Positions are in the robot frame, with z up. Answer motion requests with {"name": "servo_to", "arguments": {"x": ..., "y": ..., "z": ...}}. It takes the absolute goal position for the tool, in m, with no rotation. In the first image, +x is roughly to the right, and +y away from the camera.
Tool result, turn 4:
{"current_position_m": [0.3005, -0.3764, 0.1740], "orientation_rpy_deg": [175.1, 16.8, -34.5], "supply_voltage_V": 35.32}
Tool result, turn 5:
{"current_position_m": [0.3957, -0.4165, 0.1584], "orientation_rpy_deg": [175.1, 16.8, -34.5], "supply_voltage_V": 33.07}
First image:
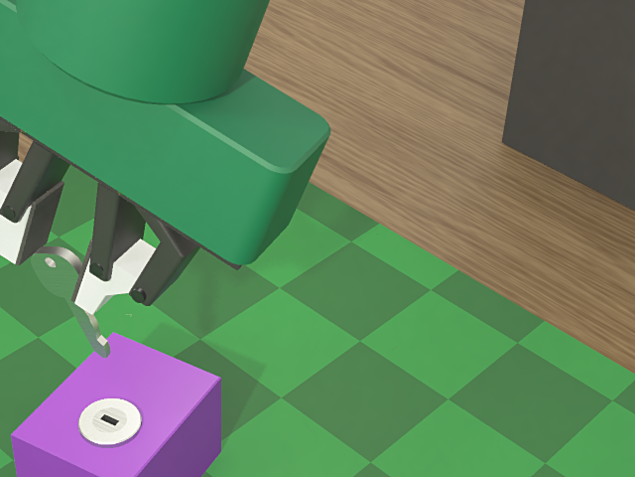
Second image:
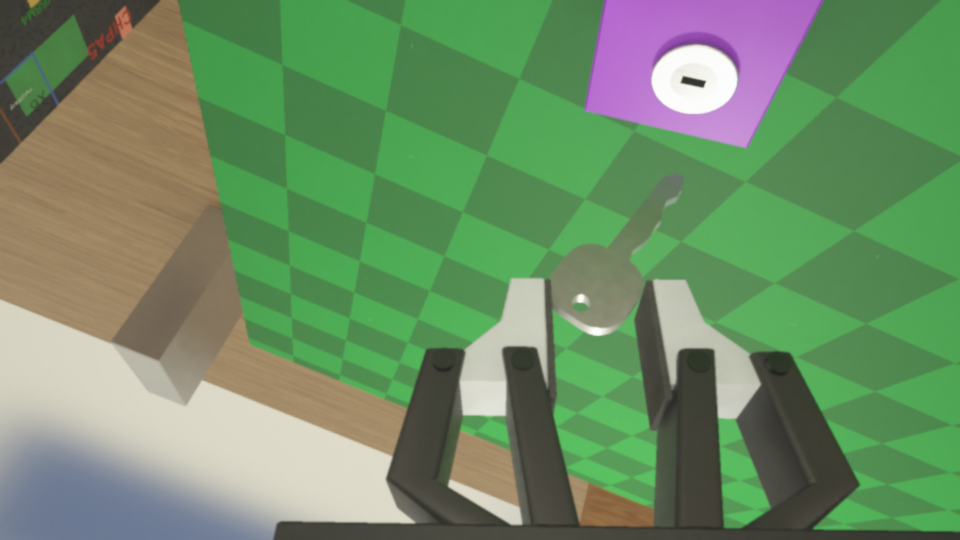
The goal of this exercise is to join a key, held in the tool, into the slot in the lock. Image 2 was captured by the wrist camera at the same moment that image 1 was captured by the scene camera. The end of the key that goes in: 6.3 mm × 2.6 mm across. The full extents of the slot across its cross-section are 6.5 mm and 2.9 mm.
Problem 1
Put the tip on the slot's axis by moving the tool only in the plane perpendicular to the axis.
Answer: {"name": "servo_to", "arguments": {"x": 0.3949, "y": -0.4146, "z": 0.1584}}

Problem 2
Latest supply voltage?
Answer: 33.07 V

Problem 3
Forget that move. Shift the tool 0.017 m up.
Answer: {"name": "servo_to", "arguments": {"x": 0.3957, "y": -0.4165, "z": 0.1754}}

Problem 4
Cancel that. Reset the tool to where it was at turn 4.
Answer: {"name": "servo_to", "arguments": {"x": 0.3005, "y": -0.3764, "z": 0.1740}}
